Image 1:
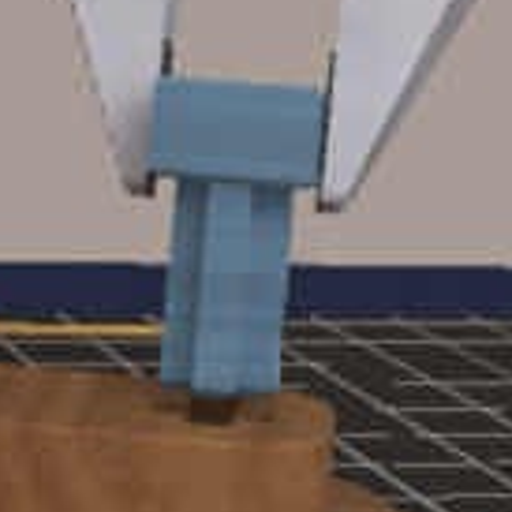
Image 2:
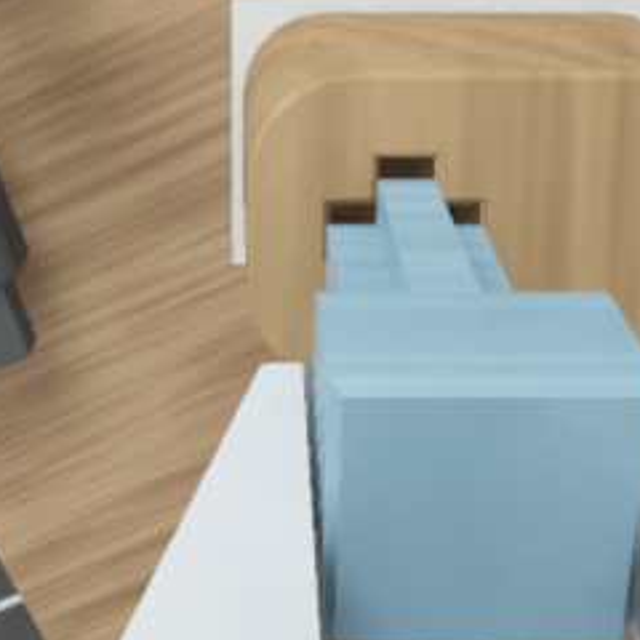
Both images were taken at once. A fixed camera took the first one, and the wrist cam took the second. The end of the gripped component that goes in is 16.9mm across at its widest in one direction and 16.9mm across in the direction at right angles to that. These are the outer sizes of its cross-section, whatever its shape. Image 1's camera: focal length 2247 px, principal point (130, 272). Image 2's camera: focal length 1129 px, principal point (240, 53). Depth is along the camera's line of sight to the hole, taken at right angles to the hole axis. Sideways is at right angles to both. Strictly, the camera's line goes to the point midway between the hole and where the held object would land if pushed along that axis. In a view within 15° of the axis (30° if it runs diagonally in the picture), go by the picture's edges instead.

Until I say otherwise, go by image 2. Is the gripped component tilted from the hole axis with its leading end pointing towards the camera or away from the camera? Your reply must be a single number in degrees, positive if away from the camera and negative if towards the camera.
-5

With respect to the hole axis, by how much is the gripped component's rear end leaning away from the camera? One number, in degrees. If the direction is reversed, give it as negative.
5

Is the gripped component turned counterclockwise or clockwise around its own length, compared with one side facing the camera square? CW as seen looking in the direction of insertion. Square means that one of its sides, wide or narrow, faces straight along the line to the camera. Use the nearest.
clockwise

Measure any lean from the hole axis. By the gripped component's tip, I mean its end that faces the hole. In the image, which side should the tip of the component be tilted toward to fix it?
Left

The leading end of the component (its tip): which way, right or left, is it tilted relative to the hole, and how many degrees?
Right, 3°
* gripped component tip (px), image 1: (217, 391)
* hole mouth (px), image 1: (210, 410)
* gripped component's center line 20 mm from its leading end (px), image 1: (229, 256)
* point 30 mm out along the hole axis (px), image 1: (225, 208)
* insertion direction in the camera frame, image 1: [-0.06, 0.98, 0.17]
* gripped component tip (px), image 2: (401, 246)
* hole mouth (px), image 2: (405, 232)
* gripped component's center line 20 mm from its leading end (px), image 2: (430, 341)
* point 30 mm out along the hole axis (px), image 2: (457, 353)
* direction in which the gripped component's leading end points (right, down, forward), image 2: [0.00, -0.29, 0.96]
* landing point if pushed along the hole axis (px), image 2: (398, 237)
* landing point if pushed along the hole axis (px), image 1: (216, 409)
